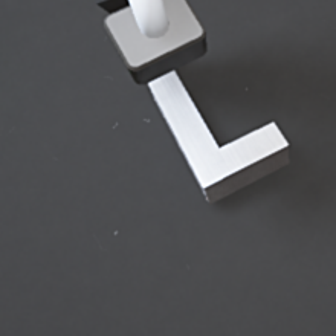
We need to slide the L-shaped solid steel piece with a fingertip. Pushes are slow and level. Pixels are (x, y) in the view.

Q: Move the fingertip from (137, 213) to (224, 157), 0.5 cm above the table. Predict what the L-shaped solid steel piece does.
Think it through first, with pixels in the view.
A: In the view, it goes mostly right.
The center of mass is at (208, 139). Projected to the push's height, it's at (210, 144).
The push's line passes below the center of mass.
Pushing right, below the center of mass, turns it counterclockwise.
Answer: It slides, and turns counterclockwise by about 25° (seen from above).
